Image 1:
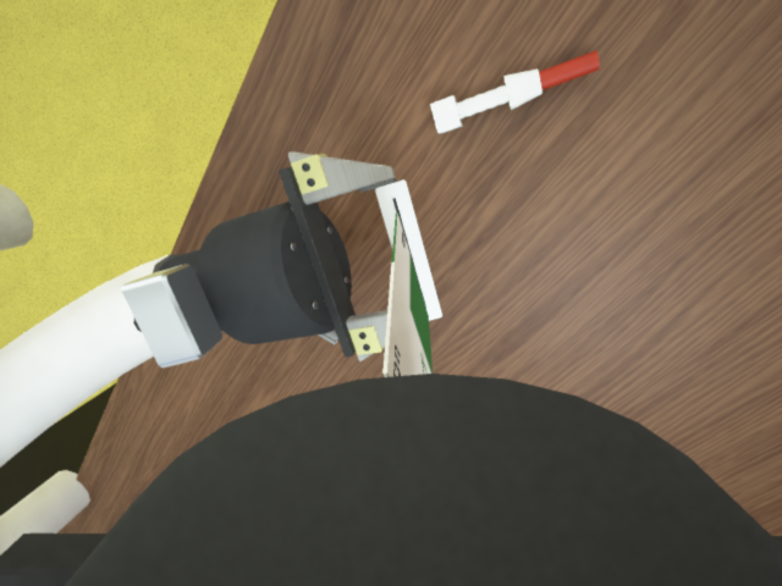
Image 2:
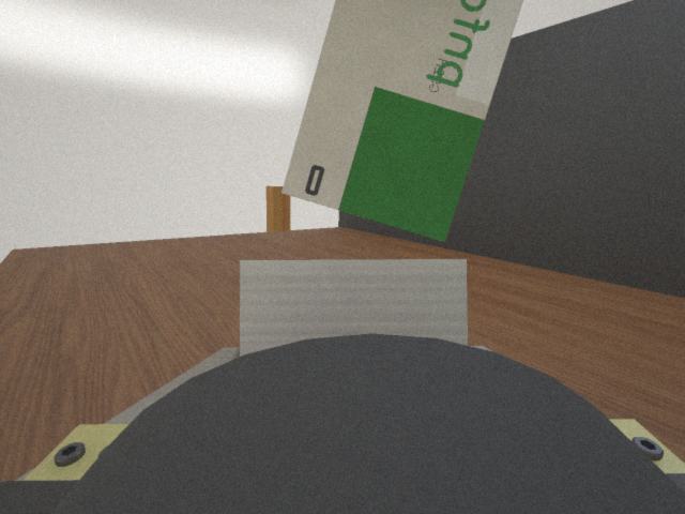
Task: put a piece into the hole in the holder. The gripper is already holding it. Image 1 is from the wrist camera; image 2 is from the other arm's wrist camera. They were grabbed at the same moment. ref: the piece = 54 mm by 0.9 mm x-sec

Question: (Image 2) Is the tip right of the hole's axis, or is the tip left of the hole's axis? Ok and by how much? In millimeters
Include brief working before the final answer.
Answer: Tip at [363, 217], hole at [352, 259]
Gap along the axis ≈ 13.3 mm
Pushed straight in, it lands at [363, 259]
Its miss has a component of 10.6 px right
Scale that way ≈ 3.17 px/mm
Offset = 10.6 / 3.17 = 3.3 mm
Final answer: 3.3 mm right

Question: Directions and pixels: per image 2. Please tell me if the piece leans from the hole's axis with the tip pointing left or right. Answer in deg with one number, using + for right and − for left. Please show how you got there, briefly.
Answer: Tip at [363, 217]
50 mm back along its center line: [410, 60]
If it were straight, that would be at [362, 62]
The difference has a component of 47.5 px right
At about 3.2 px/mm, that's 47.5 / 3.2 = 14.8 mm
Its tail end leans asin(14.8 / 50) = 17° that way, so its tip points left
Final answer: -17

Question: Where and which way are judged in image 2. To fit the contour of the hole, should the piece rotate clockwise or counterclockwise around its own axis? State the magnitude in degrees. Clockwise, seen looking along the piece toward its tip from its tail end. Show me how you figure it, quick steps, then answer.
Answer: Across its tip, its midline runs from [285, 194] to [440, 240]
Matched to the hole, that would run from [285, 194] to [440, 240]
So it's rolled about 0°
Final answer: 0°

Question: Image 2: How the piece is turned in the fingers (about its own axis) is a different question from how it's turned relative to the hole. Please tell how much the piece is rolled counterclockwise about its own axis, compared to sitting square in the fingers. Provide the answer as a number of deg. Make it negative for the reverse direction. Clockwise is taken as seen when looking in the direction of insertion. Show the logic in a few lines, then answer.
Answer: Across its tip, its midline runs from [285, 194] to [440, 240]
Square in the fingers, that would run from [292, 197] to [443, 241]
So it's rolled about 15° counterclockwise
Final answer: 15

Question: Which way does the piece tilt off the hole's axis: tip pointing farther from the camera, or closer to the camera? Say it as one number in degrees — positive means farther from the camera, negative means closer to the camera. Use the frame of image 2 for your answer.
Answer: 6

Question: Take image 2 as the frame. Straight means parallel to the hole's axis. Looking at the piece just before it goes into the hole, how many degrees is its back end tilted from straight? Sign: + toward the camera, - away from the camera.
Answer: +6°
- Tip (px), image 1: [413, 268]
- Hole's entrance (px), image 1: [410, 255]
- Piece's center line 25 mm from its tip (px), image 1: [414, 302]
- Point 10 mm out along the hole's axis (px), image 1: [410, 260]
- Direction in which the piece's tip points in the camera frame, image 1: [0.03, -0.56, 0.83]
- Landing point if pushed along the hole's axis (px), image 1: [412, 262]

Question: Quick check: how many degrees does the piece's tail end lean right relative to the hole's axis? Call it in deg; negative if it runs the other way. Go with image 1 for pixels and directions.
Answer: -1

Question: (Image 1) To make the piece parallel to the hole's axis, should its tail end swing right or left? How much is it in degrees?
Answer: 1° right

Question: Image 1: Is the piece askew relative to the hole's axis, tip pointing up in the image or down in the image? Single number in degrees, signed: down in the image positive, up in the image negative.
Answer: -18

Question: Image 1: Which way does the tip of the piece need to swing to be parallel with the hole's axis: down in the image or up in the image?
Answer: Down
